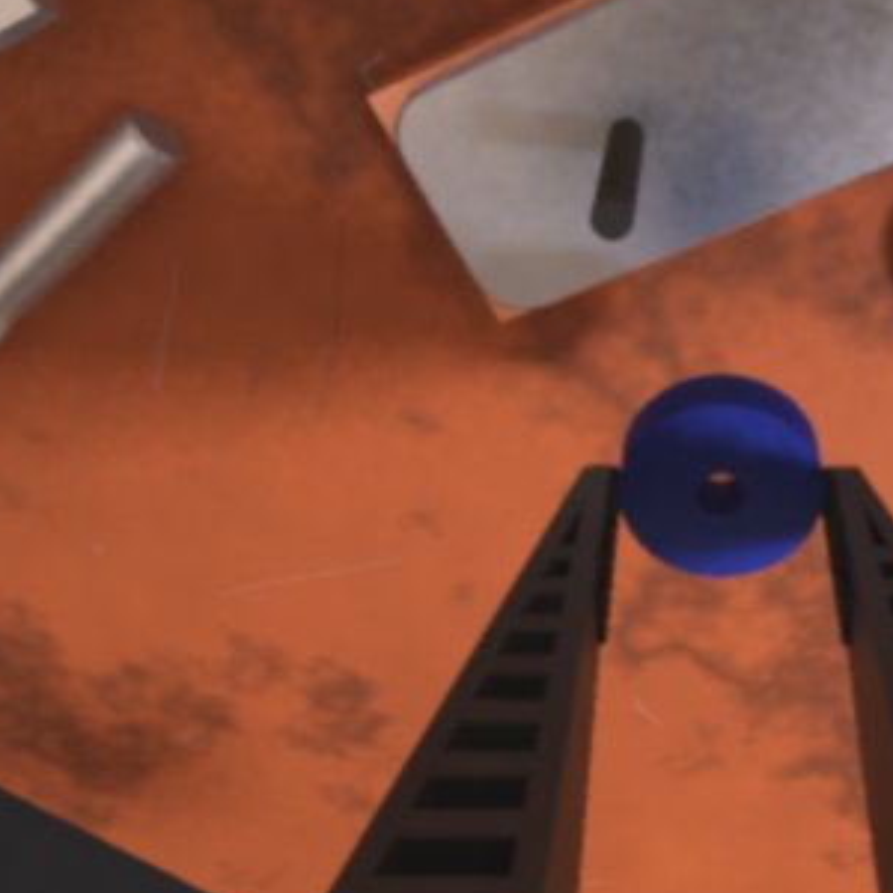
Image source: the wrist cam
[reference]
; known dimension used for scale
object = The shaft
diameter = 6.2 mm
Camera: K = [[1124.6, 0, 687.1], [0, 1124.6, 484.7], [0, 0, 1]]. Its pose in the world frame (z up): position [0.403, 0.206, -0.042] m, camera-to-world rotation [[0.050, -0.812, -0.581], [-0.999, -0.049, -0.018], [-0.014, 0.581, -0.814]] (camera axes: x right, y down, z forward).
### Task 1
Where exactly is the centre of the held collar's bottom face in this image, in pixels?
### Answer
(720, 460)

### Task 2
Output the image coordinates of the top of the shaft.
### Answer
(611, 220)

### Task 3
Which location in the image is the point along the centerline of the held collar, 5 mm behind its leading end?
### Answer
(720, 478)

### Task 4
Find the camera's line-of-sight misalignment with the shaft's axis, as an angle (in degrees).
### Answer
23°

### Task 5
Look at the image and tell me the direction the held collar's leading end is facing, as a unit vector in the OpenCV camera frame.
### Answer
[0.01, -0.55, 0.84]

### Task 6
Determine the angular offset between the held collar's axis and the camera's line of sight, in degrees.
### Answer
32°

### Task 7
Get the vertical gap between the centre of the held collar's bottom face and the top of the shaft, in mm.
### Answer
7.6 mm

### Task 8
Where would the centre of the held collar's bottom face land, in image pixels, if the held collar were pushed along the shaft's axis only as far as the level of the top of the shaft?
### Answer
(719, 433)

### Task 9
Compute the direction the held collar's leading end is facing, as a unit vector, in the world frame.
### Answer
[-0.04, 0.00, -1.00]

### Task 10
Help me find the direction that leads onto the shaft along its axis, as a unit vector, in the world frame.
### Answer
[0.00, 0.00, -1.00]

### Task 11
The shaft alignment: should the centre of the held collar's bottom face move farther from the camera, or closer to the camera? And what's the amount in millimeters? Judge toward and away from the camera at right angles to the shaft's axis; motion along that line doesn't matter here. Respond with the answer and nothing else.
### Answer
Closer, 34.7 mm

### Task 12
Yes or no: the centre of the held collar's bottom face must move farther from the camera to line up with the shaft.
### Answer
No

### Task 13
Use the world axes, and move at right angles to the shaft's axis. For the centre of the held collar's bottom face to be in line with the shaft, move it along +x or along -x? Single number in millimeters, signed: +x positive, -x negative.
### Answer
34.9
